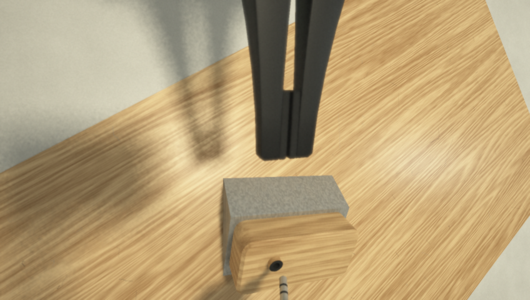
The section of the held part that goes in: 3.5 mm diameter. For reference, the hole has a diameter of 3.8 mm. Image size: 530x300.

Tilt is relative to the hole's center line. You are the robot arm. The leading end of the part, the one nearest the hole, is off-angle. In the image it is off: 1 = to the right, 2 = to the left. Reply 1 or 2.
1
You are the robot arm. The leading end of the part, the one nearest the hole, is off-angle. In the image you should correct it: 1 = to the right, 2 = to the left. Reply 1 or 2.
2
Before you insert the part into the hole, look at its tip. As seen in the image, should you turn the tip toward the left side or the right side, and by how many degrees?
The left side, 19 degrees
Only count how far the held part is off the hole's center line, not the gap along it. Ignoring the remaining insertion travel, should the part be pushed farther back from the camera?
Yes.
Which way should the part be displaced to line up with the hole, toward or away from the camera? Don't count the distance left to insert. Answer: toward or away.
away
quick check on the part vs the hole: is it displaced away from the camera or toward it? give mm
toward the camera, 1 mm
